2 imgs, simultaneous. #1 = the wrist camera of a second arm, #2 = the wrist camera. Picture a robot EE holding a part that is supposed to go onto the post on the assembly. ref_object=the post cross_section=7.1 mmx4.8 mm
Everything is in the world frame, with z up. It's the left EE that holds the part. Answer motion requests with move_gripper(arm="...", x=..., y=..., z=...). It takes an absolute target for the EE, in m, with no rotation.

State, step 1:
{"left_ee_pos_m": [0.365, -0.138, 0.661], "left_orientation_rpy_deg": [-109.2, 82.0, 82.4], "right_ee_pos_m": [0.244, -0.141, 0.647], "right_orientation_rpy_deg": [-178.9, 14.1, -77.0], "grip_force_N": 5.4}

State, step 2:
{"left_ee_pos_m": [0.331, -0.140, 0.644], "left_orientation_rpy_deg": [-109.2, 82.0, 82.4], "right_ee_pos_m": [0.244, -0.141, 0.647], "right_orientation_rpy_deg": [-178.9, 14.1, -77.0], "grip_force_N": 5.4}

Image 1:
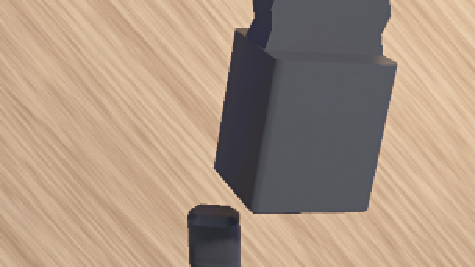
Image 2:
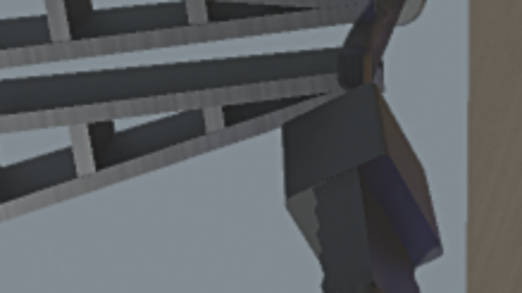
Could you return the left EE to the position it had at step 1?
move_gripper(arm="left", x=0.365, y=-0.138, z=0.661)
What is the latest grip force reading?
5.4 N
